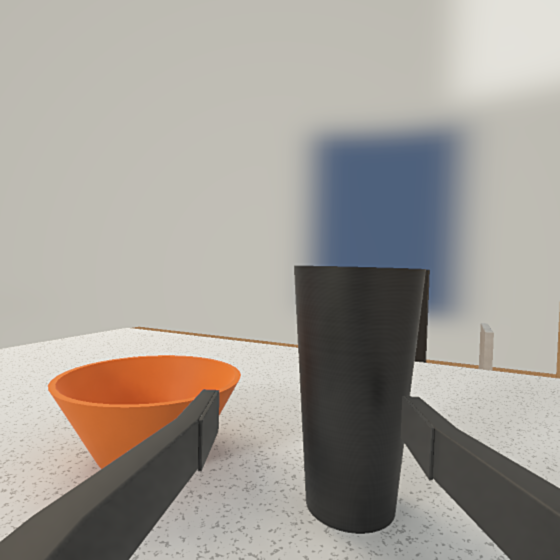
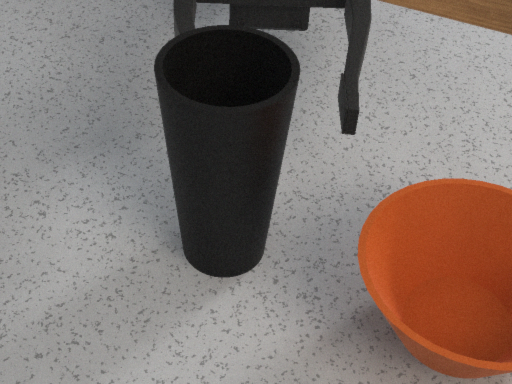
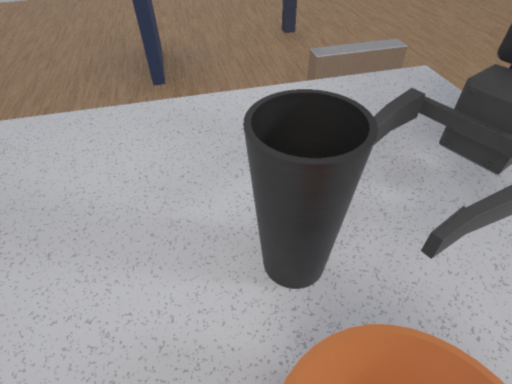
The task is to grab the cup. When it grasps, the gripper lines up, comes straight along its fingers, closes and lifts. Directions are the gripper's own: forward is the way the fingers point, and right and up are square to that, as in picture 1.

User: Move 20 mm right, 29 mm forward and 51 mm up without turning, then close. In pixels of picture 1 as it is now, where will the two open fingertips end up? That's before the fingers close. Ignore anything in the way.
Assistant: (276, 278) and (430, 282)

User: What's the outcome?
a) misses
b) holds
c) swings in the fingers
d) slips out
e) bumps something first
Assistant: b

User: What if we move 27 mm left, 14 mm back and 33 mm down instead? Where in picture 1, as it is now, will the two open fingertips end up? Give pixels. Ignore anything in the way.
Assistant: (136, 513) and (333, 521)

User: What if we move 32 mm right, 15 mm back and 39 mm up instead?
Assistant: (307, 317) and (513, 323)

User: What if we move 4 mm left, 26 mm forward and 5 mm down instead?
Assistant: (219, 398) and (374, 404)

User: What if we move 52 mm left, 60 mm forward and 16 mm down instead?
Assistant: (143, 395) and (271, 399)

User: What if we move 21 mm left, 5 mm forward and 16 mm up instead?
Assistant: (170, 365) and (345, 370)

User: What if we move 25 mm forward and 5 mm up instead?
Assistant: (230, 379) and (385, 385)

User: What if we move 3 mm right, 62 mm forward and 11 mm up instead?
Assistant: (246, 350) and (374, 354)

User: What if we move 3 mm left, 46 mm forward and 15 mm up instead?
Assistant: (230, 347) and (368, 351)
